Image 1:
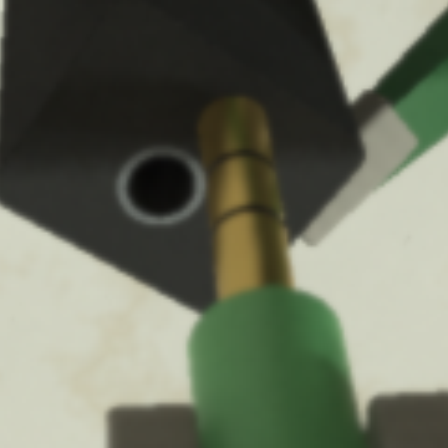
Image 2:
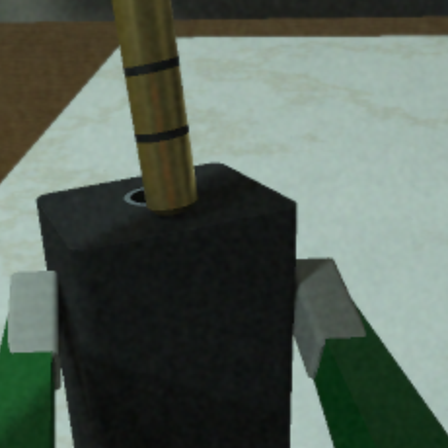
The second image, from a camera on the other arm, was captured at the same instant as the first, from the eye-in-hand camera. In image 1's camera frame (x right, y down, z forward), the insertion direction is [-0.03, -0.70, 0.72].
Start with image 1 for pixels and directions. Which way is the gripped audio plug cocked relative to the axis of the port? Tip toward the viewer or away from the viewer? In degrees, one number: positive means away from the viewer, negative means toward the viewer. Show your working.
If it were straight, the gripped audio plug would be seen about 29° from end-on
It's seen about 35° from end-on
Its rear end leans 35 - 29 = 6° away from the viewer, so its tip points toward the viewer
Final answer: -6
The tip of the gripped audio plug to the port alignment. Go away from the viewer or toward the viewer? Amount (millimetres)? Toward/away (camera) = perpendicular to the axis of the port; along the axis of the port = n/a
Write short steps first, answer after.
Image 1: tip at (231, 119), port at (161, 186)
Image 2: tip at (173, 209), port at (155, 195)
Let g be the gap along the axis, d the offset away from image 1's camera, and s the offset to the right in image 1
s ≈ 7.5 mm
In image 1 it looks -5.3 mm out along the axis: 0.51 g + 0.86 d - 0.05 s = -5.3
In image 2 it looks -1.9 mm out along the axis: 0.95 g + 0.14 d - 0.27 s = -1.9
Solving: g = 1.1 mm, d = -6.4 mm
Final answer: 6.4 mm away
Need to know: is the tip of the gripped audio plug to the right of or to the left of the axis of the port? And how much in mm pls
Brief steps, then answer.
Tip at (231, 119), port at (161, 186)
Gap along the axis ≈ 1.1 mm
Pushed straight in, it lands at (230, 114)
Its miss has a component of 79.0 px to the right
Scale that way ≈ 10.48 px/mm
Offset = 79.0 / 10.48 = 7.5 mm
Final answer: 7.5 mm right
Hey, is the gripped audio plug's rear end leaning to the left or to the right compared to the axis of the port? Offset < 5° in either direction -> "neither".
neither
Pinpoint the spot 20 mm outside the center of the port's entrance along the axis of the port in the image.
(174, 307)
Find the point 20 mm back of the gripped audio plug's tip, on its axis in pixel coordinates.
(252, 261)
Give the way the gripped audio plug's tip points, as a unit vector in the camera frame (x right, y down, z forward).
[-0.03, -0.78, 0.63]
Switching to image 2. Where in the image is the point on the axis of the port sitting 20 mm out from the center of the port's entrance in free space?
(144, 39)
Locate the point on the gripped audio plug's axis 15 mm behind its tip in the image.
(154, 84)
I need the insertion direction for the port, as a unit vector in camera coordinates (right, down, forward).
[0.12, 0.88, 0.46]
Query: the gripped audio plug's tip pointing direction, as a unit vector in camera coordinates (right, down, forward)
[0.20, 0.90, 0.38]
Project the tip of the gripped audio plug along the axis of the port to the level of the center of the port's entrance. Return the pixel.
(173, 217)
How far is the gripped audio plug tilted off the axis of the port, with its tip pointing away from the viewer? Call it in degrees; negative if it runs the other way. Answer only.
-4
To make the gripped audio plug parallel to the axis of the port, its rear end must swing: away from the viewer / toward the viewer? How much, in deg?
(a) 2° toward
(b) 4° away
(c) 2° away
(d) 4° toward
d
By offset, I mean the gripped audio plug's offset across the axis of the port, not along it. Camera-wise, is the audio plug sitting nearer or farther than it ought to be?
nearer
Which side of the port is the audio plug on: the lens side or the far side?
the lens side
